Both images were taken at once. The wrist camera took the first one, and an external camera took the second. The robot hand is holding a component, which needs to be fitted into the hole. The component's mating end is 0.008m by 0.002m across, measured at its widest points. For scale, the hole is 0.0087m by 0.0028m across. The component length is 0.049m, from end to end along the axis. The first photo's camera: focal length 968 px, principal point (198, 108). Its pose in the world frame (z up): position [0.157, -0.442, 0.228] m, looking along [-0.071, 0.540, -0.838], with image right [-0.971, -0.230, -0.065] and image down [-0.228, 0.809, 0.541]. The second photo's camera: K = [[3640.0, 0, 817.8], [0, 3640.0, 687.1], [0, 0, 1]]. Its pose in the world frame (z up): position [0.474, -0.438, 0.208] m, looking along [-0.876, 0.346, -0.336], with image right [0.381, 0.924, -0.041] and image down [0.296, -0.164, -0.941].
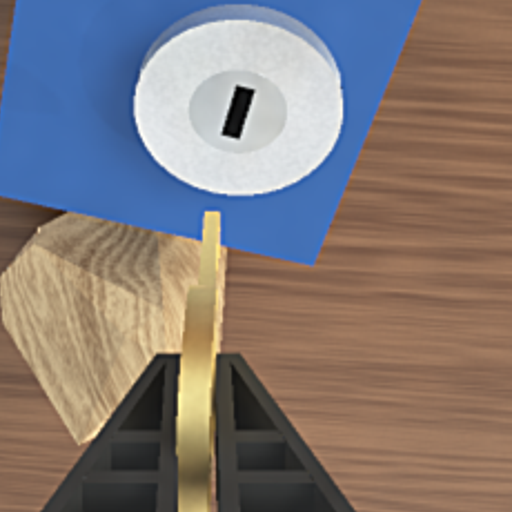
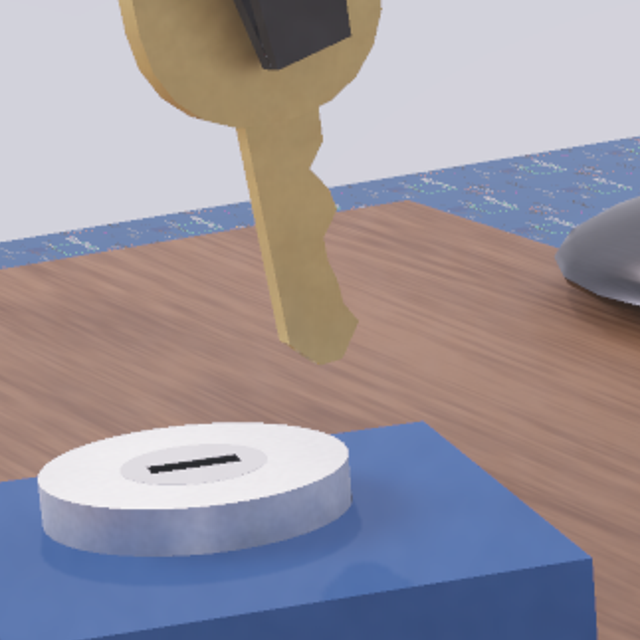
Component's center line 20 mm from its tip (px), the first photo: (205, 313)
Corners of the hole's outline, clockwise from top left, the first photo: (236, 84), (255, 89), (239, 139), (220, 134)
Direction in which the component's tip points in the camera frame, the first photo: [0.05, -0.44, 0.89]
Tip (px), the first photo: (212, 224)
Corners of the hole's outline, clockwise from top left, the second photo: (145, 467), (235, 454), (242, 461), (151, 474)
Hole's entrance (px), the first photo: (237, 112)
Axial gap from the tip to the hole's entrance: 8.3 mm
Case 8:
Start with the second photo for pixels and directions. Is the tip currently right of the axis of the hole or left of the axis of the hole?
Right
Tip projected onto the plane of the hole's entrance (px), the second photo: (334, 443)
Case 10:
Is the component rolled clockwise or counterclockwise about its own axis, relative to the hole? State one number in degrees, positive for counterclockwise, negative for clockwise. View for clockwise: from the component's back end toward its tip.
13
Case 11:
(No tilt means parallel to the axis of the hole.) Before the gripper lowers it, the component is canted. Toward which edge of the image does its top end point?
Left
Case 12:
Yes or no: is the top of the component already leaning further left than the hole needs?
yes
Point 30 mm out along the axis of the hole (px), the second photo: (161, 152)
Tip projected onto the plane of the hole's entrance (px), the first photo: (215, 188)
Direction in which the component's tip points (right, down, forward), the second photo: [0.14, 0.91, 0.39]
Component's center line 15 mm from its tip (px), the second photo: (296, 209)
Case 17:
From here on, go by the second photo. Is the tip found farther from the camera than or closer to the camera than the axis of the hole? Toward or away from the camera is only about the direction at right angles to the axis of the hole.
Farther
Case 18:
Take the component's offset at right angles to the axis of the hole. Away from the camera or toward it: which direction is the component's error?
Away from the camera.
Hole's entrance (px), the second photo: (193, 464)
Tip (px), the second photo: (326, 360)
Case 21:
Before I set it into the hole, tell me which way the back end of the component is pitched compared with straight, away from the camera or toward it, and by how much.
Toward the camera by 2°
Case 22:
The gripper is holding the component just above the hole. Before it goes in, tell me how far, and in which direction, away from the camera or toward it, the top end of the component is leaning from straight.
2 degrees, toward the camera
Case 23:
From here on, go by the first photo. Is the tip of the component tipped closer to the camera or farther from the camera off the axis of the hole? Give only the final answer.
Farther
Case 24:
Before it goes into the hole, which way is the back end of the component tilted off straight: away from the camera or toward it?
The back end is tilted 7° toward the camera.
